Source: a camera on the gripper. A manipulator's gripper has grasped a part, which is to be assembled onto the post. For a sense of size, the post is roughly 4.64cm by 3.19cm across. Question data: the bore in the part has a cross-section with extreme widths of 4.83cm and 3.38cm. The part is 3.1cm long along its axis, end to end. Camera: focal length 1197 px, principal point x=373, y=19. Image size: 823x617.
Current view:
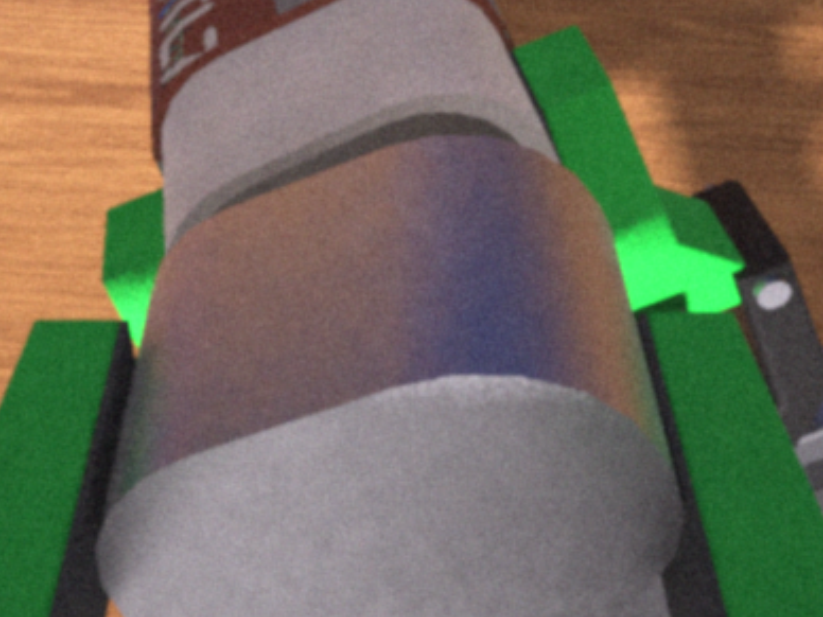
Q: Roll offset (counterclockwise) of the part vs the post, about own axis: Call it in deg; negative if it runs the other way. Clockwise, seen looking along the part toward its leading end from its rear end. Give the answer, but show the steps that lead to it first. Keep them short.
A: Across its leading end, its midline runs from x=179, y=367 to x=605, y=215
Matched to the post, that would run from x=175, y=362 to x=608, y=221
So it's rolled about 2° counterclockwise
Answer: 2
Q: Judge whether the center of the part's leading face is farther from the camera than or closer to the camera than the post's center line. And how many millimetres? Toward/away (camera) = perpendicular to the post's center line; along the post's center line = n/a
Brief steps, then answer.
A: Leading end at x=383, y=295, post at x=369, y=240
Gap along the axis ≈ 8.1 mm
Pushed straight on, it lands at x=370, y=244
Its miss has a component of 4.8 px farther from the camera
Scale that way ≈ 6.56 px/mm
Offset = 4.8 / 6.56 = 0.7 mm
Answer: Farther, 0.7 mm
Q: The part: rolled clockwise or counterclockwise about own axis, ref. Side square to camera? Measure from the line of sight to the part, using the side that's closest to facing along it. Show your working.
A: Across its leading end, its midline runs from x=179, y=367 to x=605, y=215
Square to the camera, that would run from x=147, y=297 to x=618, y=292
So it's rolled about 25° counterclockwise
Answer: Counterclockwise
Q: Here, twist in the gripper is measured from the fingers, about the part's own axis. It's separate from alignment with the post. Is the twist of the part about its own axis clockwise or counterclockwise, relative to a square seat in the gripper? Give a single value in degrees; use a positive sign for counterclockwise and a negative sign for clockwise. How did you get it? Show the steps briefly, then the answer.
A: Across its leading end, its midline runs from x=179, y=367 to x=605, y=215
Square in the fingers, that would run from x=147, y=297 to x=618, y=292
So it's rolled about 25° counterclockwise
Answer: 25
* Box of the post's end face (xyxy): [166, 93, 566, 369]
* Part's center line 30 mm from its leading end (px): x=386, y=544
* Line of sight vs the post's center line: 43°
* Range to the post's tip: 13.8 cm
